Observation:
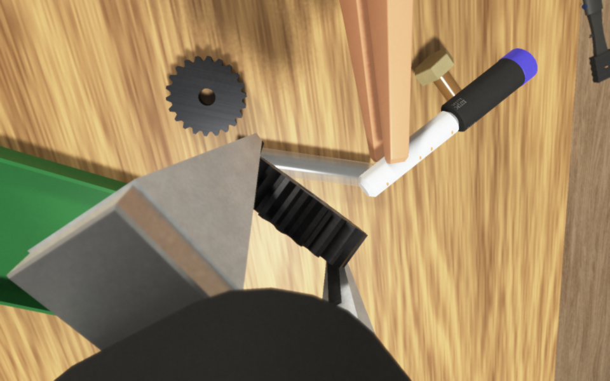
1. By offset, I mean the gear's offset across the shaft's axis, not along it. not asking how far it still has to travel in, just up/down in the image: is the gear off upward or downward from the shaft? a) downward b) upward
b

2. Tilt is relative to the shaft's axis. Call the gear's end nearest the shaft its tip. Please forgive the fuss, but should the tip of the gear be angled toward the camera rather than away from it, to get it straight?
No

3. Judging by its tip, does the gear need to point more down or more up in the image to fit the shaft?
down

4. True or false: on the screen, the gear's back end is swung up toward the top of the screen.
False

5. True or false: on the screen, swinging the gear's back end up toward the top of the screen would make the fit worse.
False
